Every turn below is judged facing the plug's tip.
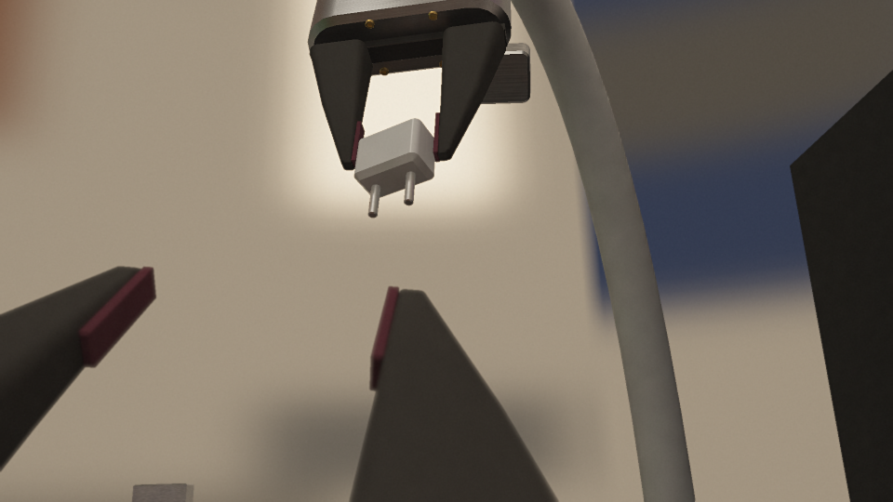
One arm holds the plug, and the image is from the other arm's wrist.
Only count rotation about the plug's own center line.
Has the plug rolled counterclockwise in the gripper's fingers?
Yes
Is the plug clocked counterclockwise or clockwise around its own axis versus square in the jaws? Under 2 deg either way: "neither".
Counterclockwise
